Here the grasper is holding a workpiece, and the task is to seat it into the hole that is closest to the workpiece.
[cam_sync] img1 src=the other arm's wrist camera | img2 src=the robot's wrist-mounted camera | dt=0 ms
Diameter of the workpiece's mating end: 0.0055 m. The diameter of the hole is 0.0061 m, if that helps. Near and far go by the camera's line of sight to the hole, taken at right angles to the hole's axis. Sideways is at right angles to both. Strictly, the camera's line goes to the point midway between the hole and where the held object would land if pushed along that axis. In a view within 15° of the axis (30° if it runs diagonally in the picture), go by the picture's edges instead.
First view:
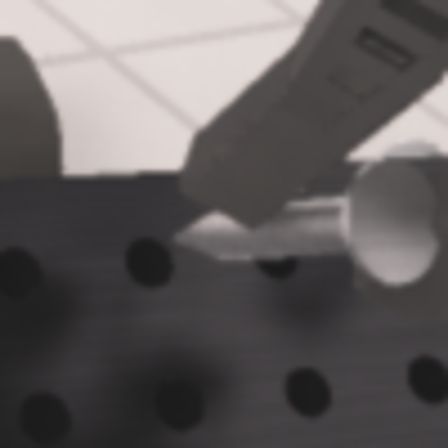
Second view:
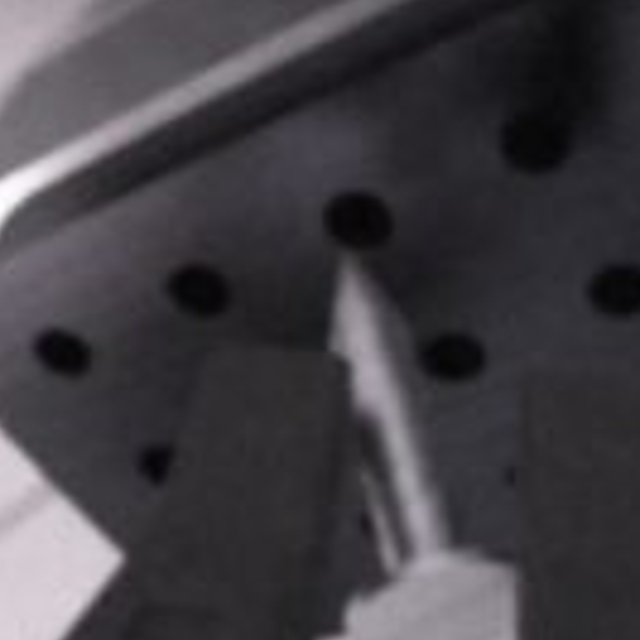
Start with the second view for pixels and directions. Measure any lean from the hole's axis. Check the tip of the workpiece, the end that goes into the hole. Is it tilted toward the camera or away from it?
Toward the camera
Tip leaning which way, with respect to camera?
Toward the camera.
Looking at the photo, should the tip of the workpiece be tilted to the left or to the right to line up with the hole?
To the right.
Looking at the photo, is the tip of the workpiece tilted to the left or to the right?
To the left.
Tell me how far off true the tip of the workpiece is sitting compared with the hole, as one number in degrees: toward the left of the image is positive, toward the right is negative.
18°
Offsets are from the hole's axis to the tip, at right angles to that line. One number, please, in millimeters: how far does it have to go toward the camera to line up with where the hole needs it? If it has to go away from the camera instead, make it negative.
-0.9 mm
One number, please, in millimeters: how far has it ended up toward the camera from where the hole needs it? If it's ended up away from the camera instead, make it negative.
+0.9 mm
